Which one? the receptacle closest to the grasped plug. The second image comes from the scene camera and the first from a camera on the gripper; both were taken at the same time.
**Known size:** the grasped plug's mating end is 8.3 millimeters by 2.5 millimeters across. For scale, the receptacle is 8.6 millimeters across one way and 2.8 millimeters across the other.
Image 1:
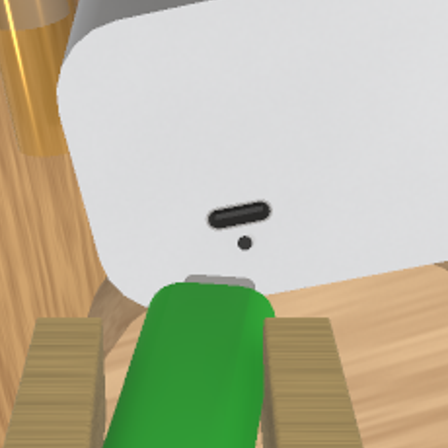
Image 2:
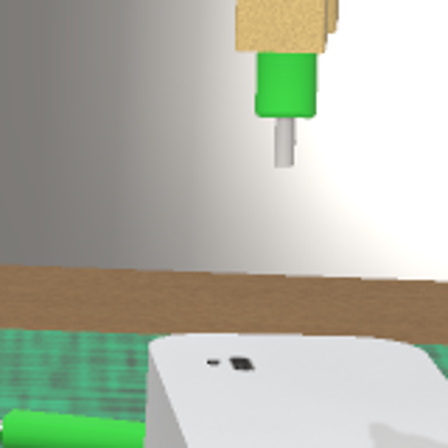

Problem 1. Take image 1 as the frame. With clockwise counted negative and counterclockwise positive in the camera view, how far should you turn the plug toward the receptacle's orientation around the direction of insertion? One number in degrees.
+12°
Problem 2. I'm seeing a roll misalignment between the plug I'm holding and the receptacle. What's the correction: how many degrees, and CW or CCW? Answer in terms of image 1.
12° CCW
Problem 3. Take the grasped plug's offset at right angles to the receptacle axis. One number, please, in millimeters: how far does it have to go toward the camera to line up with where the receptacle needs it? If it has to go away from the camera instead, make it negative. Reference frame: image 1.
-5 mm
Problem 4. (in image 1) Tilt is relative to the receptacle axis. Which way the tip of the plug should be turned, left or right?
It should be turned to the left.
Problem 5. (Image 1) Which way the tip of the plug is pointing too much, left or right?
It points too much to the right.
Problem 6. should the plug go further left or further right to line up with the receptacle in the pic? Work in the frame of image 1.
further right
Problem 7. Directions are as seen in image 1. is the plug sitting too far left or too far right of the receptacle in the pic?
too far left
